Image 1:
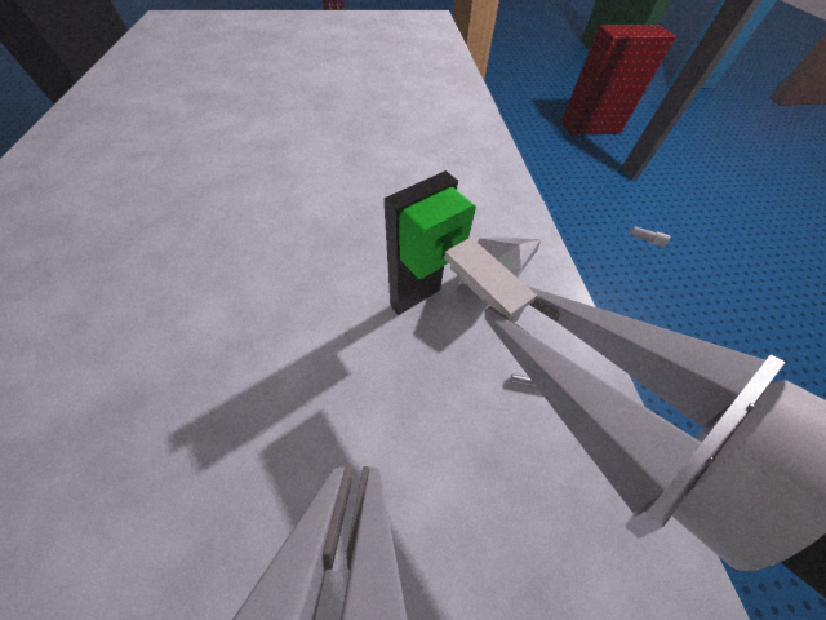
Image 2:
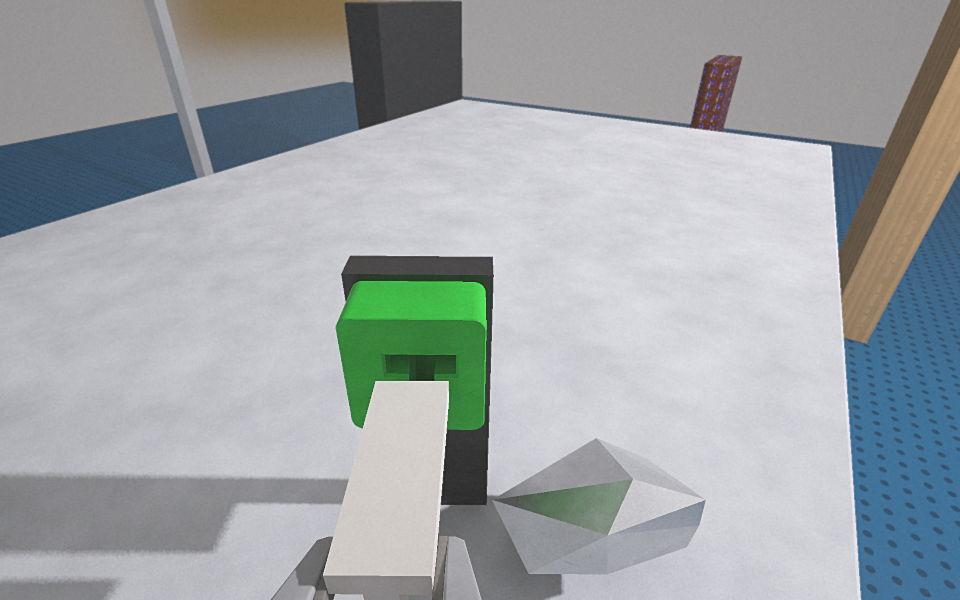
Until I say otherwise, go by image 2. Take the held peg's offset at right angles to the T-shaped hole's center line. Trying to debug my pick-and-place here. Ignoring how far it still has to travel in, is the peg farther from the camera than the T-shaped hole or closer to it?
Farther

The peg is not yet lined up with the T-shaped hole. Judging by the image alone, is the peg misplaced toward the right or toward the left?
Toward the left
